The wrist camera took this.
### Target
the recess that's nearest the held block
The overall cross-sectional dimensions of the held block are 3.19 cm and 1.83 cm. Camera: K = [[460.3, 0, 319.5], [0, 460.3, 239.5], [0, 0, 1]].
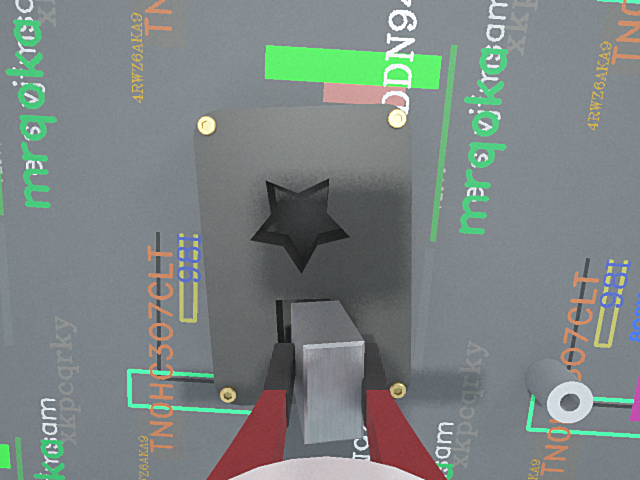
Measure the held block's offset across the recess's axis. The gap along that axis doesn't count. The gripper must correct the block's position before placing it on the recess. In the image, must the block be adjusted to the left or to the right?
To the left

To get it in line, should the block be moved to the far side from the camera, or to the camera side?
To the far side from the camera, 1.8 mm.

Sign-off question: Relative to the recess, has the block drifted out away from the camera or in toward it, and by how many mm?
In toward the camera, 1.8 mm

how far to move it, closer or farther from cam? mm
farther, 1.8 mm

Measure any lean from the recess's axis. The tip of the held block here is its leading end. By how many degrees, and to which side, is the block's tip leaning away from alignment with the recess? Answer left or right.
9 degrees, left

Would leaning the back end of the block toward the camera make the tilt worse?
Yes

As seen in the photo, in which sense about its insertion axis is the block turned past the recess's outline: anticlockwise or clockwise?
clockwise

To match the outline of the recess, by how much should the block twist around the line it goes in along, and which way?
Anticlockwise, 2°.

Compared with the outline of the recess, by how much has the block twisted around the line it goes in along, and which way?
Clockwise, 2°.
